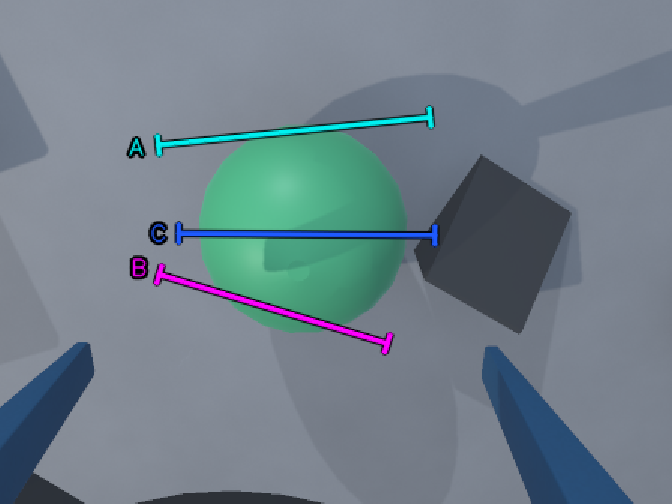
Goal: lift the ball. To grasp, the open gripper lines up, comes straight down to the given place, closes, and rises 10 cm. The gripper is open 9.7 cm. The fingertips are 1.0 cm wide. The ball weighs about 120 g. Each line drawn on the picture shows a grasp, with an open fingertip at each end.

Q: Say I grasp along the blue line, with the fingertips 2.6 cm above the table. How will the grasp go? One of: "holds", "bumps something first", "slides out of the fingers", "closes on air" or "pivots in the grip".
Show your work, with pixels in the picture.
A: Open fingertips: (179, 233) and (434, 235)
Way in: clear.
The fingers overlap it by 4.7 cm from their tips.
Width at the pads: 7.2 cm
Once gripped, the pads press on it head-on.
Weight: about 120 g
Center of mass: (303, 230), 0.5 cm horizontally from the middle of where it's gripped
The pads can hold that.
Answer: holds
